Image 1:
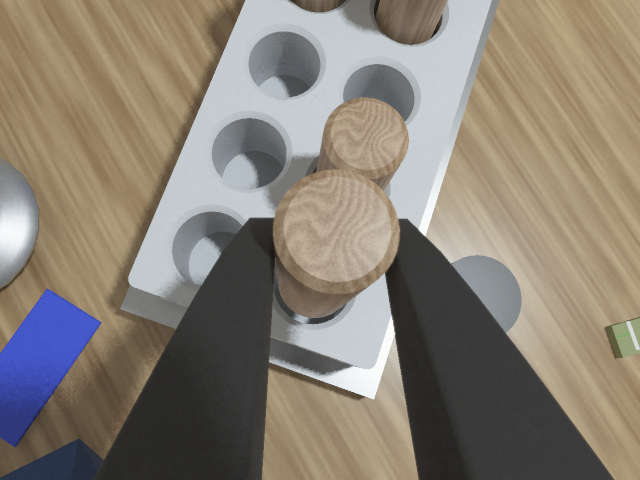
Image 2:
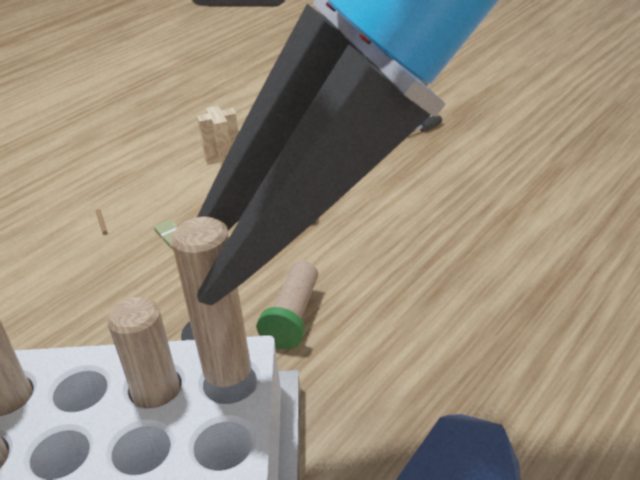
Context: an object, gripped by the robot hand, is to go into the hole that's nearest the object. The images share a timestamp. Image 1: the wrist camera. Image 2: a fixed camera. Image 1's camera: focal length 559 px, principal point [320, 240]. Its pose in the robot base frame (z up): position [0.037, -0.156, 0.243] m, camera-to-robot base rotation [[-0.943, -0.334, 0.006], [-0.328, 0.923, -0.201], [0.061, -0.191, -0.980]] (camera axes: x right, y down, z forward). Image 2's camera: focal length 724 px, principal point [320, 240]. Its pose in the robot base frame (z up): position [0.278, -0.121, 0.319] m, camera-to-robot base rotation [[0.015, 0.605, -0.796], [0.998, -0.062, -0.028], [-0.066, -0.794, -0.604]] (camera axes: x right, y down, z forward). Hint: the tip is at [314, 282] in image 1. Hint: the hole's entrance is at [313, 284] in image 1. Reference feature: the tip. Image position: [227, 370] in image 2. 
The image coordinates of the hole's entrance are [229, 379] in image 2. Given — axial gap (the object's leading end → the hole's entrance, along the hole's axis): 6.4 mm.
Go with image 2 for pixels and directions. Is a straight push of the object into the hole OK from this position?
Yes. It's lined up and straight, so push it straight in.
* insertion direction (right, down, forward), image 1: [-0.06, 0.19, 0.98]
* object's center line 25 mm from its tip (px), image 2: [219, 333]
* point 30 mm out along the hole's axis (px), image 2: [220, 336]
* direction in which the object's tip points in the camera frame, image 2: [0.07, 0.79, 0.60]
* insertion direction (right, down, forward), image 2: [0.07, 0.79, 0.60]
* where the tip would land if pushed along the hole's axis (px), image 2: [229, 379]
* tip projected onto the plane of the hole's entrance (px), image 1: [313, 284]
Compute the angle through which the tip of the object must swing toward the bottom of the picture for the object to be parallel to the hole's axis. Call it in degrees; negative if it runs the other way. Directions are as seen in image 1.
0.0
